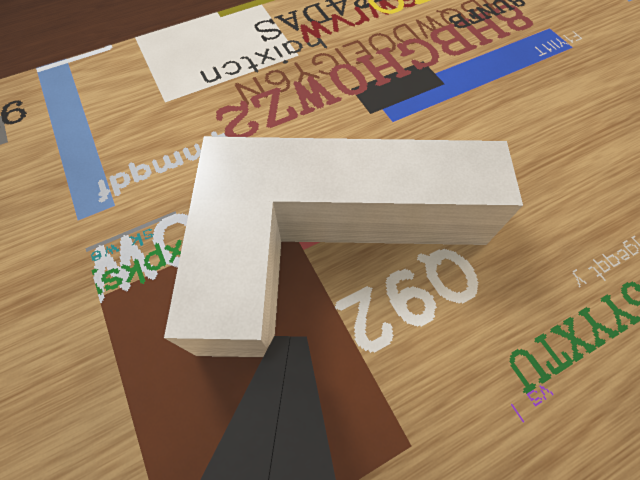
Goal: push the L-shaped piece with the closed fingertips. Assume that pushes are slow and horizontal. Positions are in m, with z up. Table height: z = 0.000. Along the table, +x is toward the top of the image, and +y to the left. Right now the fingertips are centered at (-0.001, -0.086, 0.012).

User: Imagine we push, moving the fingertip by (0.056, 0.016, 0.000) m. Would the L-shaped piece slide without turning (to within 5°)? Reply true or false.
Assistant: false

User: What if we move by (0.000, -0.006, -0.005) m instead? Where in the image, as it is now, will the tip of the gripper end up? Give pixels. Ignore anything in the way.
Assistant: (310, 350)
